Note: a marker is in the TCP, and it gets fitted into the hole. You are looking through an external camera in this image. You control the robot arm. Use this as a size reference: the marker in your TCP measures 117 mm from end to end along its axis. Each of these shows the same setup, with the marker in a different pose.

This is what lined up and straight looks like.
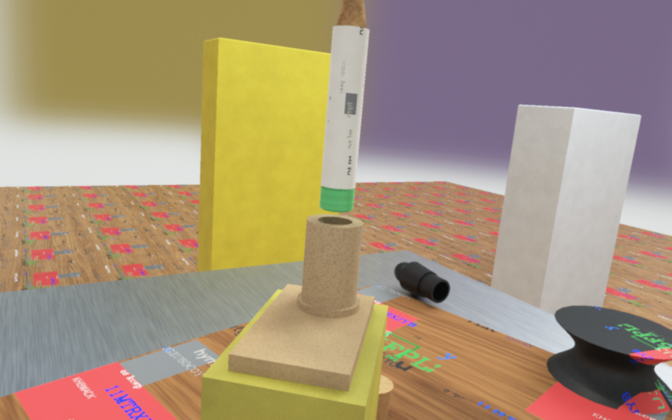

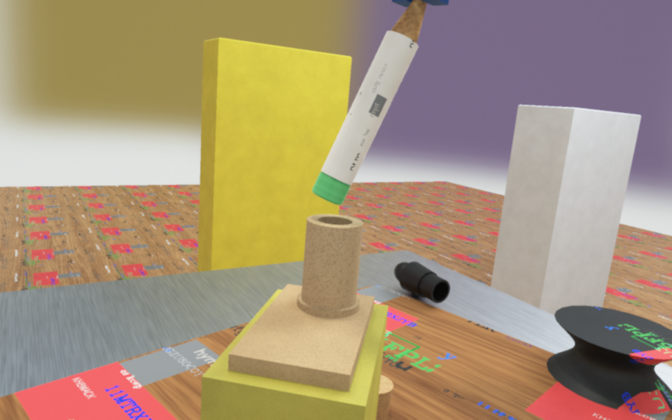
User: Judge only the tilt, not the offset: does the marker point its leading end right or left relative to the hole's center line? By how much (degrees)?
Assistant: left, 20.9°
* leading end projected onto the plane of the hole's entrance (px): (324, 218)
